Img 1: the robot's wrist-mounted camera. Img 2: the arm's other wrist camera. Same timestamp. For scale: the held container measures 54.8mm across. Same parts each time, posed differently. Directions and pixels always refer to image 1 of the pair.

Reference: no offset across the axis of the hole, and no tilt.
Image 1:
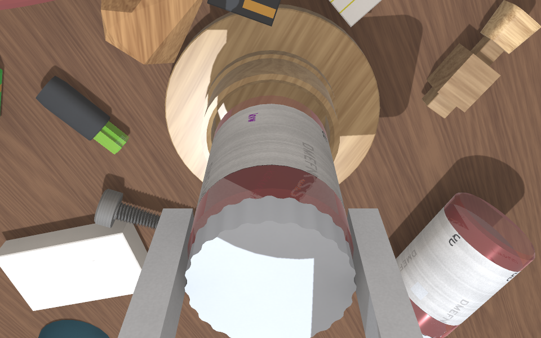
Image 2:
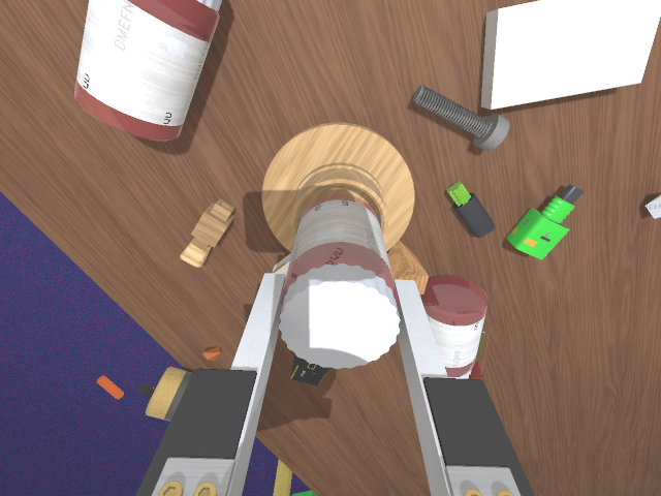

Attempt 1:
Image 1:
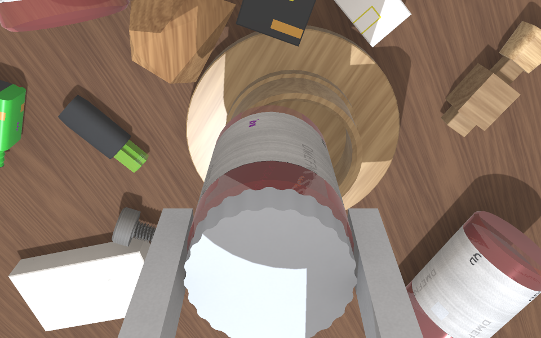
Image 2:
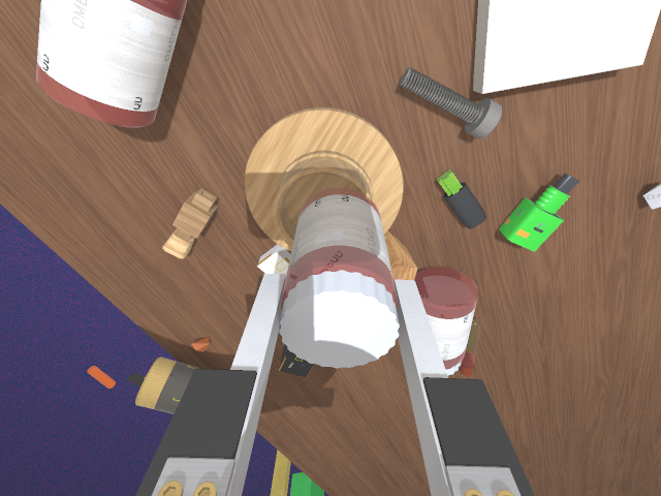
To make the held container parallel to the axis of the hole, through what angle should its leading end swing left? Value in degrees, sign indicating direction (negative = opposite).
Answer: -0.1
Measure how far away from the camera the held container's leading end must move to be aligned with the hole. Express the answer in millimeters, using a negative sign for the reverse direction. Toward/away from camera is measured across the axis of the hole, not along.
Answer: 2.9
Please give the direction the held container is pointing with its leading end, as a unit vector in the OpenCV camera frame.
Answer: [0.00, -0.43, 0.90]

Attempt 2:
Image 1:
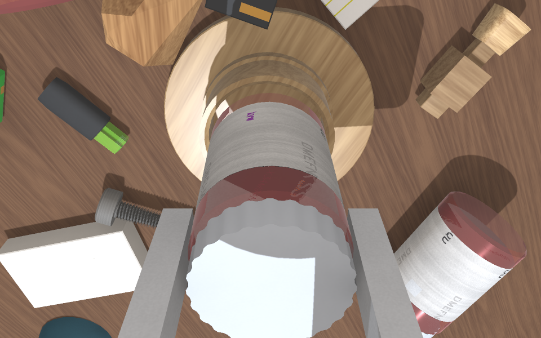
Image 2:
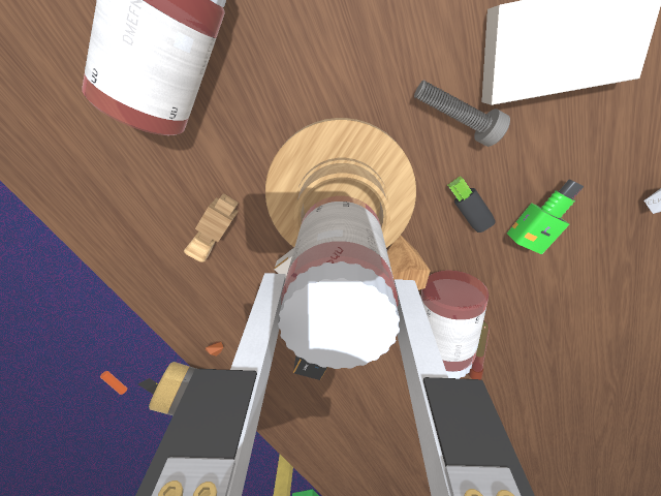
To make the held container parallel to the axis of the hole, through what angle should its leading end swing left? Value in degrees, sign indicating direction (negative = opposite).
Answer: -0.9
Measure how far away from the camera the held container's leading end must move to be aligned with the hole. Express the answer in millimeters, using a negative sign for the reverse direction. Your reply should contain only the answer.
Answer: 3.9
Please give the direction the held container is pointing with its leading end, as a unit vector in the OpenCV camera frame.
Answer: [-0.01, -0.54, 0.84]
